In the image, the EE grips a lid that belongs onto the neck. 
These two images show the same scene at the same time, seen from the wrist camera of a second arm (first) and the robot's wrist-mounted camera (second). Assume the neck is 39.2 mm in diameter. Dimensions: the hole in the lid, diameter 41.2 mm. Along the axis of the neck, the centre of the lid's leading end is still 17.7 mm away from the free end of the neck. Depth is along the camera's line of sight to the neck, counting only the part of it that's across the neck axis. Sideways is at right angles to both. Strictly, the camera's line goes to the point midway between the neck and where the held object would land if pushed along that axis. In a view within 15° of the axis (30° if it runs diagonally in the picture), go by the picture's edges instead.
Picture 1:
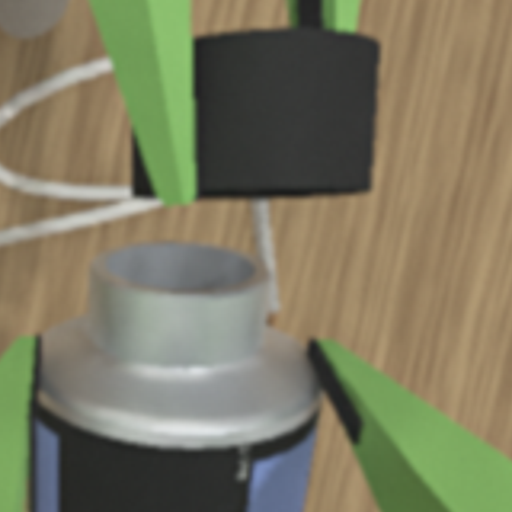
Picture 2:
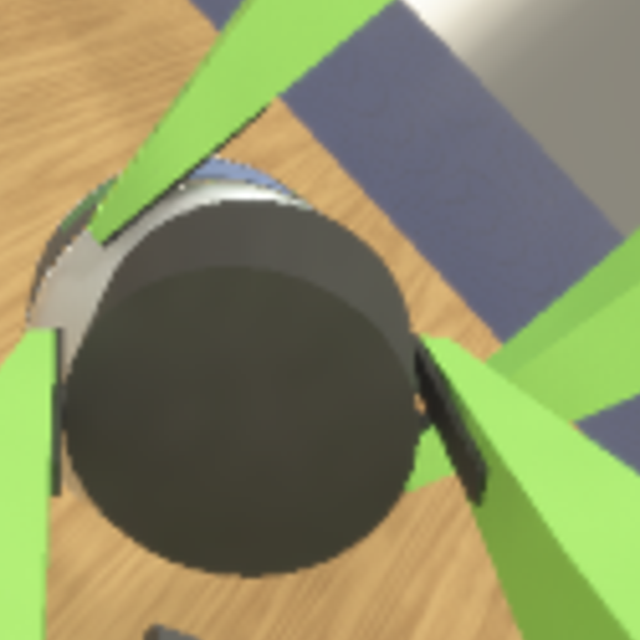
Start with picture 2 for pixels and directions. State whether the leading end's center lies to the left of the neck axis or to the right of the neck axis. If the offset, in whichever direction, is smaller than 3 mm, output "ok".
Right

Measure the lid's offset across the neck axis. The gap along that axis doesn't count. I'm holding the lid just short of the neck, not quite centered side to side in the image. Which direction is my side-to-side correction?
Leftward.

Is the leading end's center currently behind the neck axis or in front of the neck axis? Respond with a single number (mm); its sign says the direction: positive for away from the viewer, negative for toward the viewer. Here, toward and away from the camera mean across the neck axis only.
-13

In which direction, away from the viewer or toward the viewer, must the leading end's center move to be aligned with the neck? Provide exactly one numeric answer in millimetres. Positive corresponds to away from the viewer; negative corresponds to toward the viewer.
13

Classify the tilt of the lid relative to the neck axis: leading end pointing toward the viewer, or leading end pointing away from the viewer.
Toward

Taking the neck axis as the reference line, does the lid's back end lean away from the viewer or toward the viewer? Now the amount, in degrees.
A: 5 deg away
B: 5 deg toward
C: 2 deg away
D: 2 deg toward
A

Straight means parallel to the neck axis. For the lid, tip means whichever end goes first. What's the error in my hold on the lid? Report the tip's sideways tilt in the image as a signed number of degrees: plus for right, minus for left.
15°

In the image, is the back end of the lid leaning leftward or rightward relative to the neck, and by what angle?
Leftward, 15°
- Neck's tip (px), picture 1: (179, 265)
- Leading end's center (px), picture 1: (246, 195)
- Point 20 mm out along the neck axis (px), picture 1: (186, 171)
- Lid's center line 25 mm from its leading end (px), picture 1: (251, 59)
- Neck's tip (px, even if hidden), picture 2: (222, 410)
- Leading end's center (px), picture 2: (249, 347)
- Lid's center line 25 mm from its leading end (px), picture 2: (234, 430)
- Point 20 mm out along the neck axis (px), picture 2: (238, 450)
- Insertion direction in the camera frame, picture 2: [0.05, -0.28, 0.96]
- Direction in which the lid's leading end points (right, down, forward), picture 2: [0.24, -0.45, 0.86]
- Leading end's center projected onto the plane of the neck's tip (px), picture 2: (235, 319)
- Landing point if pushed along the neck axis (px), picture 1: (237, 281)

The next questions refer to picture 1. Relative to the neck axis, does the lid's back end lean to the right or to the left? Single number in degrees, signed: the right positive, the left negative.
-4

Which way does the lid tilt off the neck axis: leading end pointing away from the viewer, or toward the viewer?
Toward

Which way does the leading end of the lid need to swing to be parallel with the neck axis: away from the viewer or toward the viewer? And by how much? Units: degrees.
Away, 15 deg

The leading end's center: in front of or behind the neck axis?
In front

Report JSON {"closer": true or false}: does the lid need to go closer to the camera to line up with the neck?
{"closer": false}
